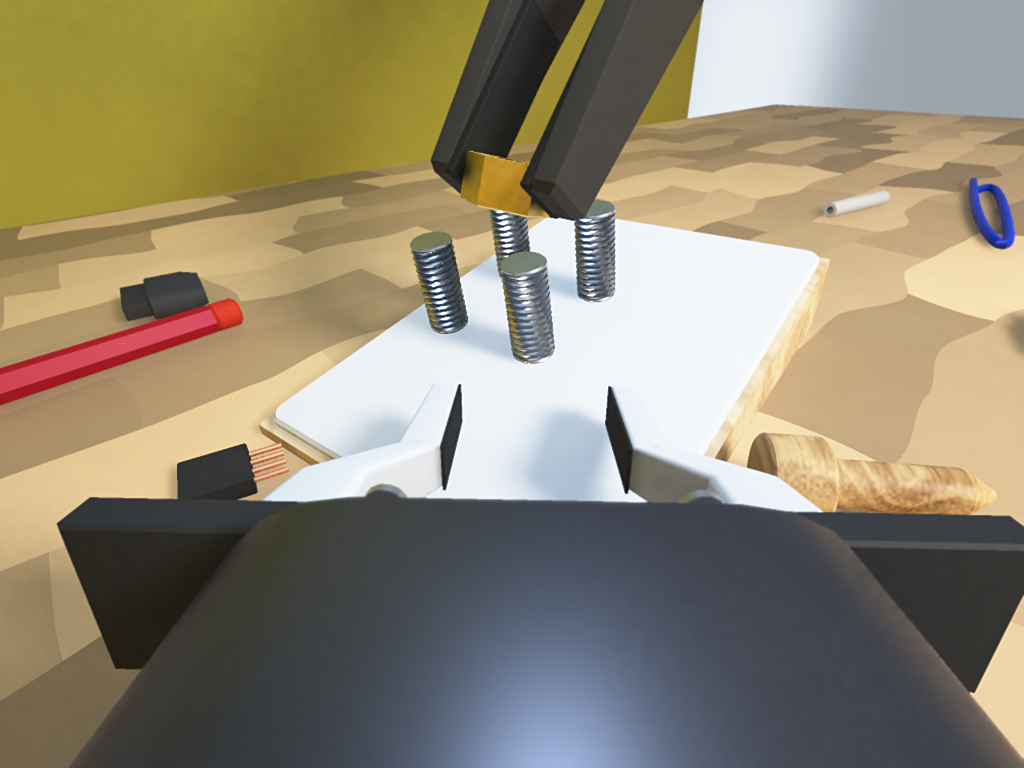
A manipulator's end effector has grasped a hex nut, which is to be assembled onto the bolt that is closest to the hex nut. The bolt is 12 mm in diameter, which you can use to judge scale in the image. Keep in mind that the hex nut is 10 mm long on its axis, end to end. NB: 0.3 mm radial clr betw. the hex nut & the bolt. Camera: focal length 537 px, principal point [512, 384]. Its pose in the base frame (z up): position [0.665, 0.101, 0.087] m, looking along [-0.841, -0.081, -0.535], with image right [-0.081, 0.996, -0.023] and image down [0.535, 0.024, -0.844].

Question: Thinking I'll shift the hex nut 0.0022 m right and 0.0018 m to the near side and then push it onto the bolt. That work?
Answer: No. Tilt the hex nut's rear end 19° left and 16° to the near side, pivoting on its leading end. Then make that move, and slide it straight on.

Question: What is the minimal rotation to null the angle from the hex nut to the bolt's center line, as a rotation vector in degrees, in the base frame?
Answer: [17, 17, -1]

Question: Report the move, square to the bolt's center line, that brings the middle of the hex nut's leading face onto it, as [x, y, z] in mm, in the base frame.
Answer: [1.5, 2.4, 0.0]

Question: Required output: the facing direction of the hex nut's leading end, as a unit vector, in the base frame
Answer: [0.16, -0.21, -0.96]

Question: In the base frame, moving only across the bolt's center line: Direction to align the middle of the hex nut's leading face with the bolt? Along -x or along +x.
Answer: +x
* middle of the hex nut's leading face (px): [507, 208]
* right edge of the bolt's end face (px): [546, 258]
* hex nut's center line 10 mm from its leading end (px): [515, 162]
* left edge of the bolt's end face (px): [499, 264]
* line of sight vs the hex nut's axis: 84°
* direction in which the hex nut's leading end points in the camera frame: [-0.20, 0.90, 0.39]
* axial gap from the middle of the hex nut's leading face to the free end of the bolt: 0.0129 m
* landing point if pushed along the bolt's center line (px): [513, 259]
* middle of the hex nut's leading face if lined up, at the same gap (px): [517, 209]
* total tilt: 24°
